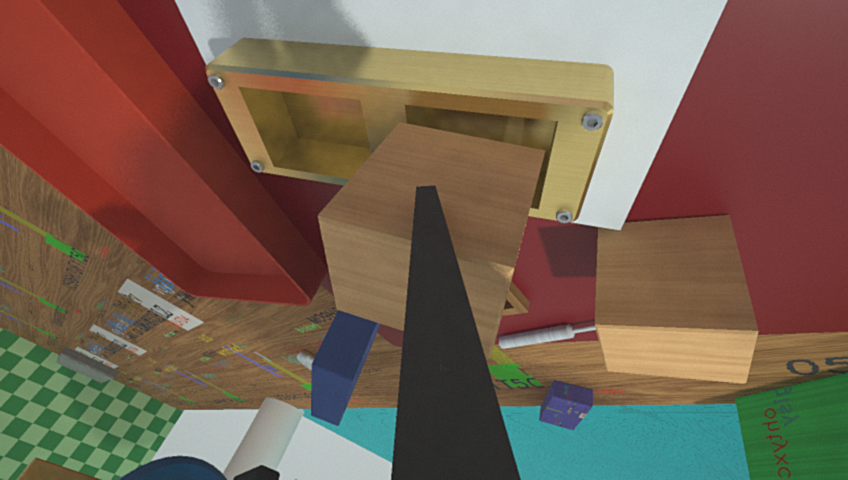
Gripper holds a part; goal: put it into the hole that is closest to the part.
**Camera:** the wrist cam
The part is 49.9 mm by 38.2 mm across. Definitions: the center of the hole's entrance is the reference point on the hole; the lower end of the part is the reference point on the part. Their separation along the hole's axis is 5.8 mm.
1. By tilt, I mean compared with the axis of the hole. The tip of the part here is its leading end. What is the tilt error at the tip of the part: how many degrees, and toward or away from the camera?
7° away from the camera
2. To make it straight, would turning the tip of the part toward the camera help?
Yes
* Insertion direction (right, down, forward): [0.29, -0.74, 0.61]
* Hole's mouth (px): (475, 160)
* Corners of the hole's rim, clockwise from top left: (404, 104), (558, 121), (538, 209), (414, 189)
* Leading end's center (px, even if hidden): (464, 182)
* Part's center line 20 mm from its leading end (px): (448, 214)
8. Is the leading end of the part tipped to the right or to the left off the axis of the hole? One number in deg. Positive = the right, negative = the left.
4
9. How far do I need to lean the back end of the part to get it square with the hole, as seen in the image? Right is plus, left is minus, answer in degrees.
4°
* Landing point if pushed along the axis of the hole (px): (468, 171)
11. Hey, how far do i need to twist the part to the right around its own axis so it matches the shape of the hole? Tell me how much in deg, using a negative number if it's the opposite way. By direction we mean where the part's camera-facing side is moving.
-3
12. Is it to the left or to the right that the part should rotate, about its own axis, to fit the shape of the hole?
Left
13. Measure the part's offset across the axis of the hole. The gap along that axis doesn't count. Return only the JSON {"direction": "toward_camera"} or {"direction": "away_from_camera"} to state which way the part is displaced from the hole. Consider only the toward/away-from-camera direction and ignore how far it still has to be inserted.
{"direction": "away_from_camera"}
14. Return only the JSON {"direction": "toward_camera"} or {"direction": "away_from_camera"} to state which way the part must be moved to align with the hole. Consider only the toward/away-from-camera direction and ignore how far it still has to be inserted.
{"direction": "toward_camera"}
